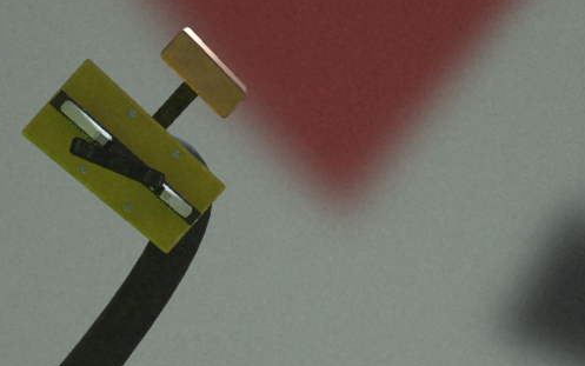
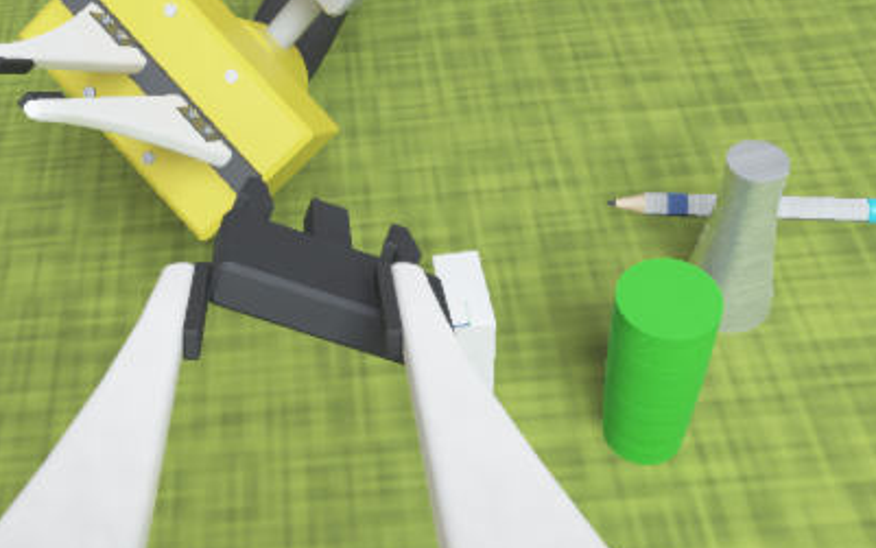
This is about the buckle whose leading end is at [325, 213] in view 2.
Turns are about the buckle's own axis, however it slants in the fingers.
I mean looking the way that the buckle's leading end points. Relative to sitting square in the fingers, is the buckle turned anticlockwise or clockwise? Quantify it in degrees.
Clockwise, 20°
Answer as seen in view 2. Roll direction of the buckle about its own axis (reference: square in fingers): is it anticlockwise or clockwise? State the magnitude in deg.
Clockwise, 20°
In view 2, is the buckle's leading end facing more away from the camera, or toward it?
Away
